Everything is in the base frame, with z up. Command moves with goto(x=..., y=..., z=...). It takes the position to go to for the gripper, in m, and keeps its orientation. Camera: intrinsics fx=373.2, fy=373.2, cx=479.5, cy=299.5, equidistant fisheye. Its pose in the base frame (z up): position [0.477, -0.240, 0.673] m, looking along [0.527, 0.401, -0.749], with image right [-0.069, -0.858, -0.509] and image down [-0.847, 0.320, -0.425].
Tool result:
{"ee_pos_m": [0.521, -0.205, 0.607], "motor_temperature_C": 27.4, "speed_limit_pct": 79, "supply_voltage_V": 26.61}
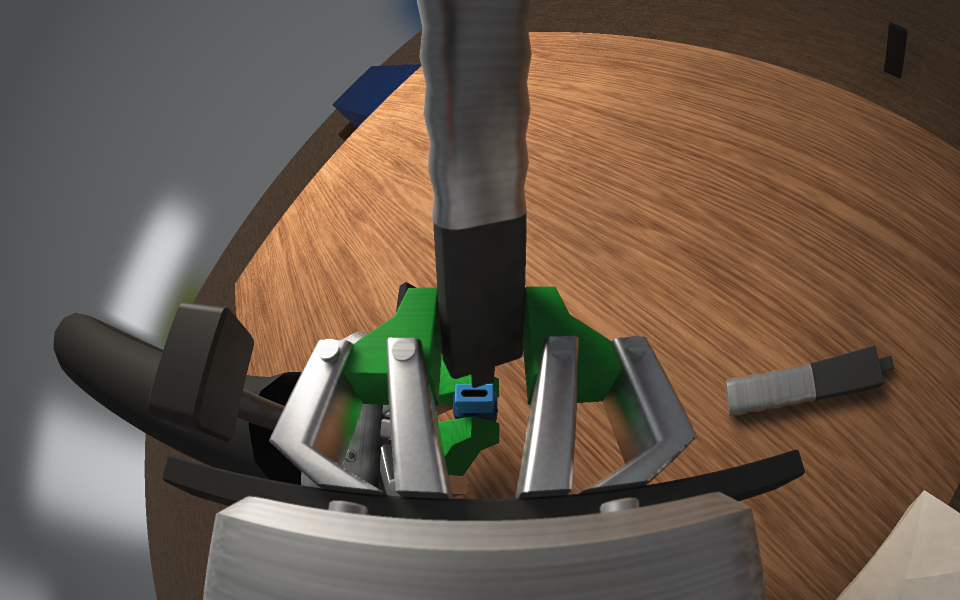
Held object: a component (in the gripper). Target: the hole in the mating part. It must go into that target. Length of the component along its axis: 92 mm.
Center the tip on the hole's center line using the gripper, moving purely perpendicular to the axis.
goto(x=0.521, y=-0.203, z=0.608)
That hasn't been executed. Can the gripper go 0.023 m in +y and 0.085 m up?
goto(x=0.521, y=-0.182, z=0.692)
